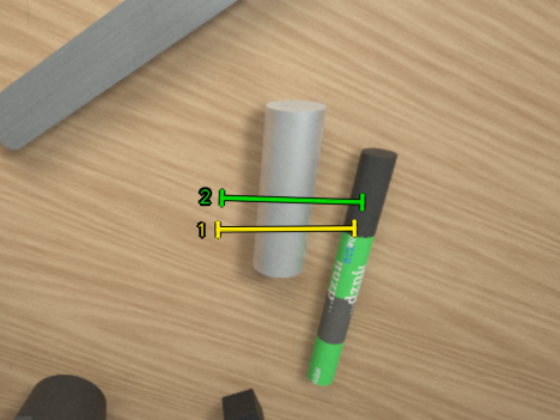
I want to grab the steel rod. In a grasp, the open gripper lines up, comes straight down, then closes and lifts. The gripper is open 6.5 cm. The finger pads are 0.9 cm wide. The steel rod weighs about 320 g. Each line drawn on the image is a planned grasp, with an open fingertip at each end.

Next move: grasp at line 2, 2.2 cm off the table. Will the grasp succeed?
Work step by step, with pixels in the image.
Open fingertips: (221, 197) and (362, 202)
Way in: clear.
The fingers overlap it by 0.4 cm from their tips.
They meet a corner or a slope.
That's too steep for friction to hold.
Answer: No.
